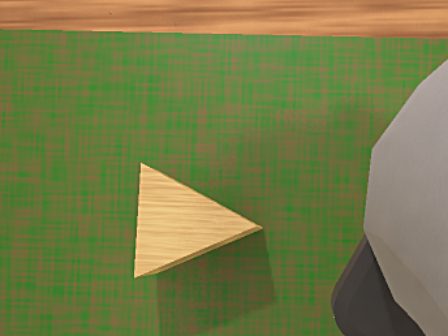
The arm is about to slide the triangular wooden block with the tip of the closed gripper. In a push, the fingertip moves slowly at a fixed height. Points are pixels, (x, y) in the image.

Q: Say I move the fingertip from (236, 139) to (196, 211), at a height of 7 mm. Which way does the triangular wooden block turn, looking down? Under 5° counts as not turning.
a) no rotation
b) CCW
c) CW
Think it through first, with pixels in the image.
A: In the image, it goes mostly down.
The center of mass is at (186, 223). Projected to the push's height, it's at (191, 224).
The push's line passes through the center of mass.
Pushing down, through the center of mass, slides it with almost no turn.
Answer: a
